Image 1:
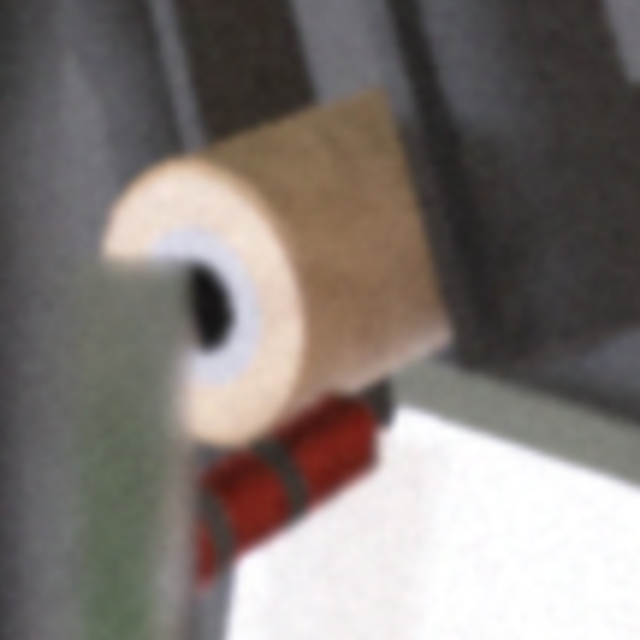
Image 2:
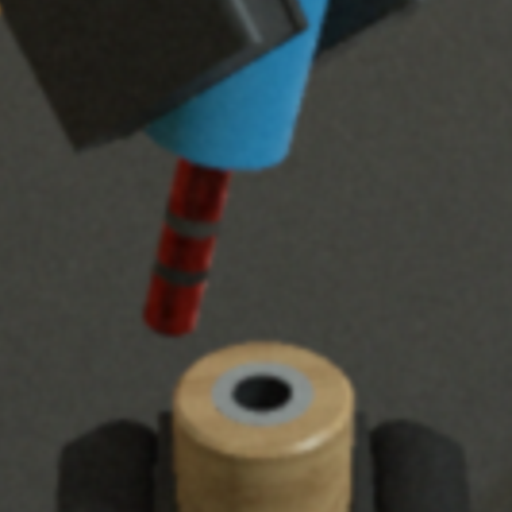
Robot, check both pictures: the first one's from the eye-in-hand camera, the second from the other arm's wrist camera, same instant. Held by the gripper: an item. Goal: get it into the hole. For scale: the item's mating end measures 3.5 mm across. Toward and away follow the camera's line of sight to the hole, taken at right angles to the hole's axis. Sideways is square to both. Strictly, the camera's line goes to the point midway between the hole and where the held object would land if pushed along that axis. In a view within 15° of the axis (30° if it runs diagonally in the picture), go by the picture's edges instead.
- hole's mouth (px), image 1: (200, 305)
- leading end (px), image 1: (360, 426)
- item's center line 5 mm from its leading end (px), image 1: (262, 490)
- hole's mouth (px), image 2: (262, 393)
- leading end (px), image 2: (166, 327)
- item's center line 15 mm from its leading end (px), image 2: (216, 116)
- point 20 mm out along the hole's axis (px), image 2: (260, 106)
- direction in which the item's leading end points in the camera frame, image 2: [-0.21, 0.80, 0.57]
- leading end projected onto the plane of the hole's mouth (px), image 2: (167, 333)
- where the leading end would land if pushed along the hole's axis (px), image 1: (368, 422)
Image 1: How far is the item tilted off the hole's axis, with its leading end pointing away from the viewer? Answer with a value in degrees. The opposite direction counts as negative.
-14
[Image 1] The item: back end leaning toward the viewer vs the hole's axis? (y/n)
no
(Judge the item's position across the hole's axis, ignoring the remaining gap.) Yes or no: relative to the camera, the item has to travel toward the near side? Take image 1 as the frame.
No
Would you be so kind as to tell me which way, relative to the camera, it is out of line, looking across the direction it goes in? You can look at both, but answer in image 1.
Toward the camera
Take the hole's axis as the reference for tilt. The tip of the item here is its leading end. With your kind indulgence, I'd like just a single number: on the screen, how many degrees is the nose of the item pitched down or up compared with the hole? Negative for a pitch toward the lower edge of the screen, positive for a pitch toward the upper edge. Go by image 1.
+4°
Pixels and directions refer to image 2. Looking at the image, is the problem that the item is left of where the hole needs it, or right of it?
It's left of it.
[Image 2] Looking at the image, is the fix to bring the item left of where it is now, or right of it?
The fix is to bring it right.
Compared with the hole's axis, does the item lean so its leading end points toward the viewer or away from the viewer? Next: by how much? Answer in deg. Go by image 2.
toward, 5 degrees
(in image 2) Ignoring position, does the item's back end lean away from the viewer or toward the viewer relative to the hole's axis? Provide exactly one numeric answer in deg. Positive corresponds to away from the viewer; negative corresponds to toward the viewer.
+5
